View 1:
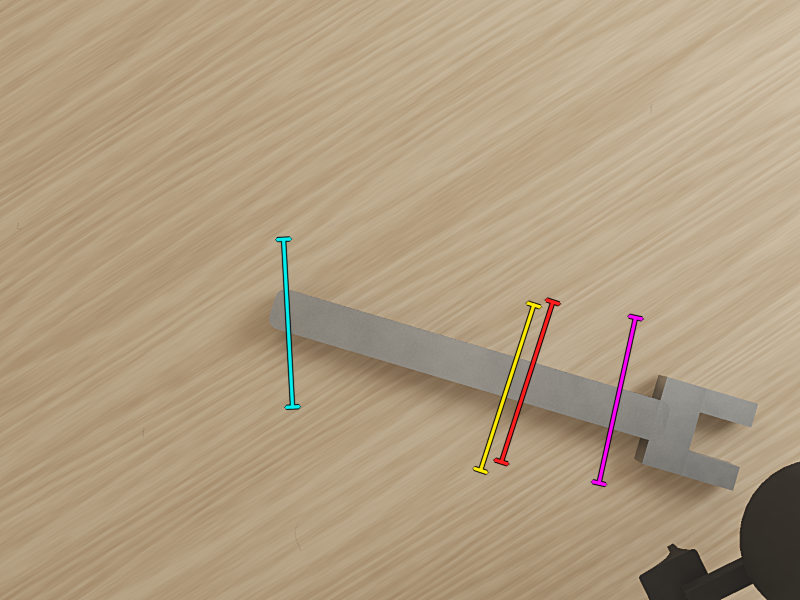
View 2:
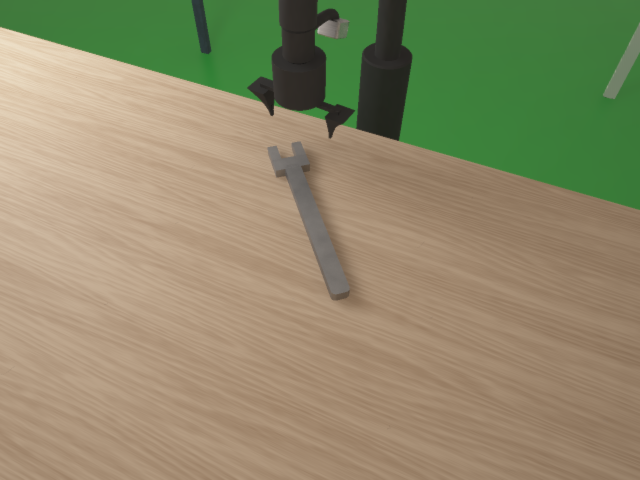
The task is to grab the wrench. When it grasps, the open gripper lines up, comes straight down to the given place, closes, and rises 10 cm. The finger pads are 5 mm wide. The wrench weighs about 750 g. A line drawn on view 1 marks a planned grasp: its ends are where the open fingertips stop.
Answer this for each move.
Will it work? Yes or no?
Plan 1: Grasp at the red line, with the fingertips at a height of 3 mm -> Yes
